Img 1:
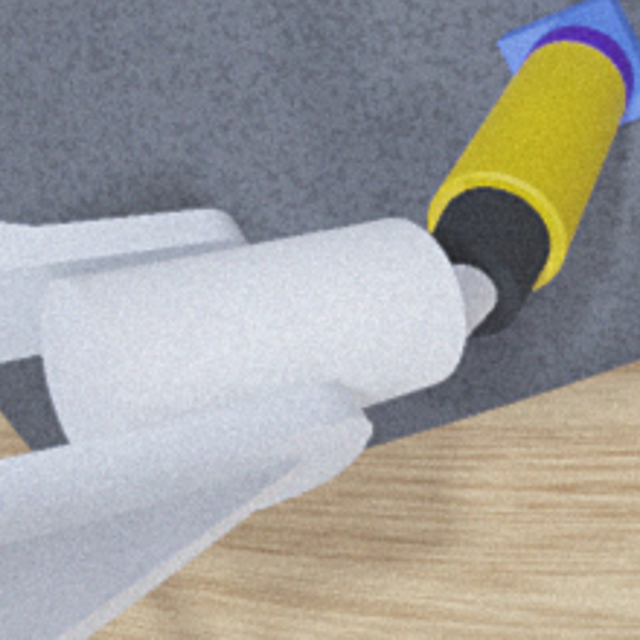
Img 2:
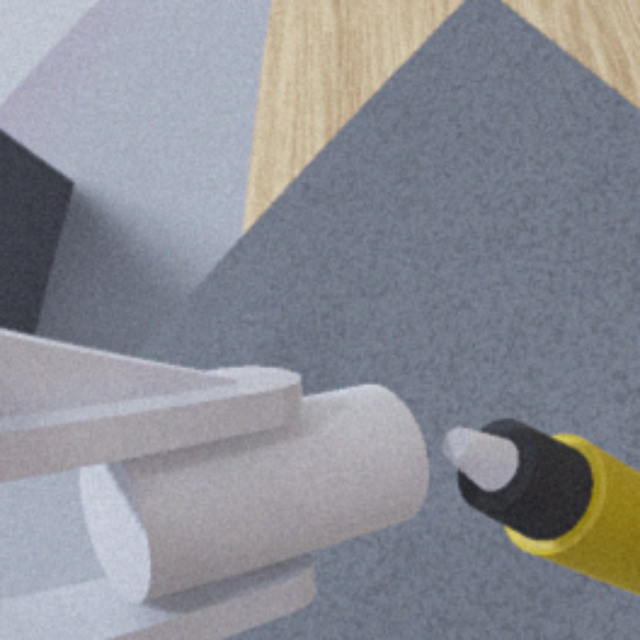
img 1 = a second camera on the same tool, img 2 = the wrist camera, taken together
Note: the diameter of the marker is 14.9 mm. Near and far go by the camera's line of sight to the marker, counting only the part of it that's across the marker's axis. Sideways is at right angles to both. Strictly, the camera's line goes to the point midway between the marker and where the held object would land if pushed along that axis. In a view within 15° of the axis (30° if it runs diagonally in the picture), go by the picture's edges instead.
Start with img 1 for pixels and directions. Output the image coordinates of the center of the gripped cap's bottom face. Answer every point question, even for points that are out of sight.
(408, 301)

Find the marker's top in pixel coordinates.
(444, 331)

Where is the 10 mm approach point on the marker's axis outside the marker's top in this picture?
(415, 385)

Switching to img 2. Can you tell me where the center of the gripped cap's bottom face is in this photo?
(382, 453)

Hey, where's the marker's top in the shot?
(455, 443)

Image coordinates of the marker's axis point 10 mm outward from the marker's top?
(402, 414)

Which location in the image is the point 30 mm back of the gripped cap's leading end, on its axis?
(173, 505)

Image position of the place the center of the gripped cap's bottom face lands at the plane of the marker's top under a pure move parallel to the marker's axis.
(411, 467)

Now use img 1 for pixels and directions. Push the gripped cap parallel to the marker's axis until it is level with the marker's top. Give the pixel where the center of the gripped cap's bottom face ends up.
(425, 274)

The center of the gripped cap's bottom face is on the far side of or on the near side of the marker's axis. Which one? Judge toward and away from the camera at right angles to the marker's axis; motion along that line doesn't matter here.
Near side

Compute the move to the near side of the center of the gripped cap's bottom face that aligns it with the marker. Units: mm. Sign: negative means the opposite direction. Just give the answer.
-6

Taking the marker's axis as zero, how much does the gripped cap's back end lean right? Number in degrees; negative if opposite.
-33

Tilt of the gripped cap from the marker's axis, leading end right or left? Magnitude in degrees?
Right, 33°

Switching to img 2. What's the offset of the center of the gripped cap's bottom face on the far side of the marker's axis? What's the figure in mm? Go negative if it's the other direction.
+5
